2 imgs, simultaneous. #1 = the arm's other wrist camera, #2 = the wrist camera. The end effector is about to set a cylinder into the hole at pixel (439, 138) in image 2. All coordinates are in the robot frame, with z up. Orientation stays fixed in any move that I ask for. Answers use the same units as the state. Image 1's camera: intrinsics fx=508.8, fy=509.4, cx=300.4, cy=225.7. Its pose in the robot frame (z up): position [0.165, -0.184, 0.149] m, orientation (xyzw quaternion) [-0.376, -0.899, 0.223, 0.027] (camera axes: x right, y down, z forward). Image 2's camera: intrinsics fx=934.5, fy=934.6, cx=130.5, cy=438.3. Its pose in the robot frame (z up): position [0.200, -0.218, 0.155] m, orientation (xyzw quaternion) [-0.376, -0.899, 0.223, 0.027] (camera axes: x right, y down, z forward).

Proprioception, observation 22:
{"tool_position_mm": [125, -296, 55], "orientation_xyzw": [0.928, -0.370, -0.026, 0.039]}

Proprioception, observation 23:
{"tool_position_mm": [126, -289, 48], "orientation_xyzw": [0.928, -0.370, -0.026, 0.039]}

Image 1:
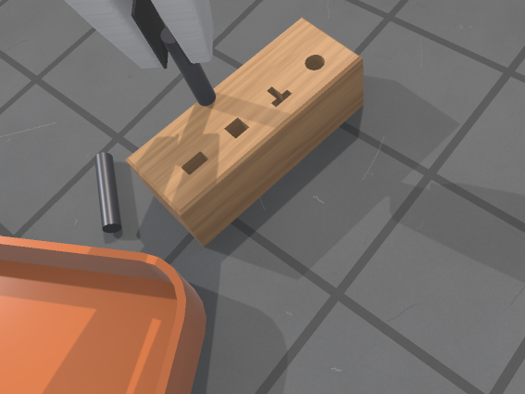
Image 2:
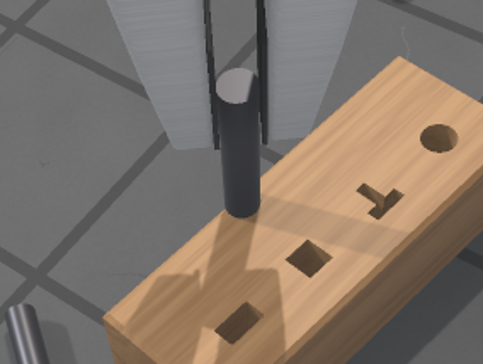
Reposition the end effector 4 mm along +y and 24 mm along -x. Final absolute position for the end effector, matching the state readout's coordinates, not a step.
[102, -285, 48]
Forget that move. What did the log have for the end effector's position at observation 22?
[125, -296, 55]
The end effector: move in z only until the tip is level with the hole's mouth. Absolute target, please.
[126, -289, 48]
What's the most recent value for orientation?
[0.928, -0.370, -0.026, 0.039]
